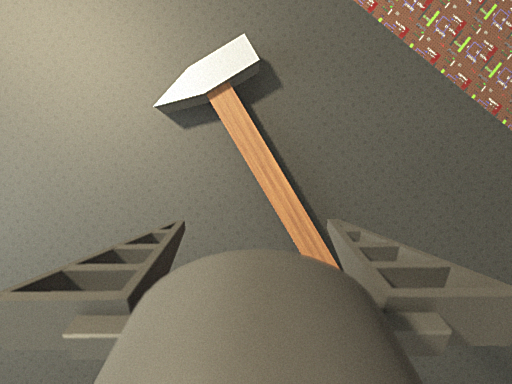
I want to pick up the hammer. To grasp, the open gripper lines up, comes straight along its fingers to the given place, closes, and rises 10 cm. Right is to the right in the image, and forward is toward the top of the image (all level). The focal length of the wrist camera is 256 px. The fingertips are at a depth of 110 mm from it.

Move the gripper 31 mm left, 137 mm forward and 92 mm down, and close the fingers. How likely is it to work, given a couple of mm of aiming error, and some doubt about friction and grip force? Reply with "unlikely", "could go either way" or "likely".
unlikely

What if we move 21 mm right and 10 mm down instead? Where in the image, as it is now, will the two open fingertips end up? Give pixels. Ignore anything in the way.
(236, 221) and (367, 220)

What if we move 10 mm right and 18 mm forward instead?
(207, 183) and (349, 181)

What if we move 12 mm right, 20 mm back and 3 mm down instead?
(214, 269) and (352, 267)

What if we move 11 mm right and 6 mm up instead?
(208, 227) and (359, 226)

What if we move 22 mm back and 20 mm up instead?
(169, 295) and (342, 293)

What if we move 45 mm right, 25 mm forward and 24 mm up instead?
(300, 161) and (482, 159)

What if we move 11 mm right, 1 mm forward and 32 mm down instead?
(220, 213) and (330, 212)
